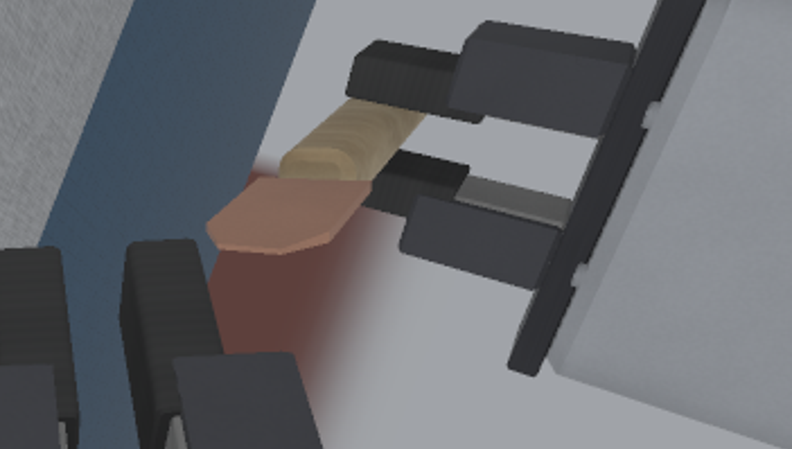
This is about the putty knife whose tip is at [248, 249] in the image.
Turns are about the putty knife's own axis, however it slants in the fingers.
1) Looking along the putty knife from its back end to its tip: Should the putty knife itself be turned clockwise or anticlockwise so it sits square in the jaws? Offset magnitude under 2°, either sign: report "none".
anticlockwise
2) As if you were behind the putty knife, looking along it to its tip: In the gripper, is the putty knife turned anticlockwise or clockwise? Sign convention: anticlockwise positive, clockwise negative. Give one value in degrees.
-14
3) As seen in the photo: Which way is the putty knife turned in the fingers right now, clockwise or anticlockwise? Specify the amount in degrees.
anticlockwise, 14°
